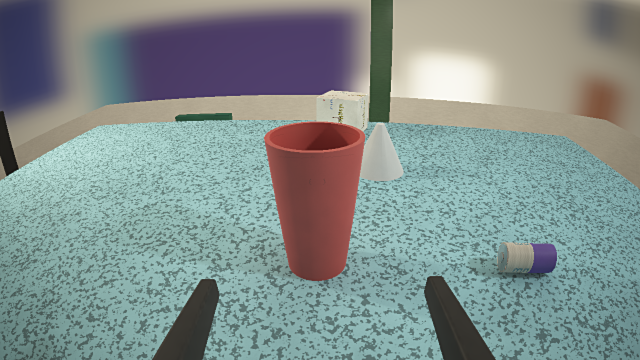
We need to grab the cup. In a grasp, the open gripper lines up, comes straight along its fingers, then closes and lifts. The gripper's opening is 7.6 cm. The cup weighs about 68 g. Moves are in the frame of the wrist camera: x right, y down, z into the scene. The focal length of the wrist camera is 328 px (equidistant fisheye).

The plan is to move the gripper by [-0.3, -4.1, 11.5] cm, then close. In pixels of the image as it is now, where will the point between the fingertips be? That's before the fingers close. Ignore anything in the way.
[316, 176]

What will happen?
It's held firmly, and lifts cleanly.
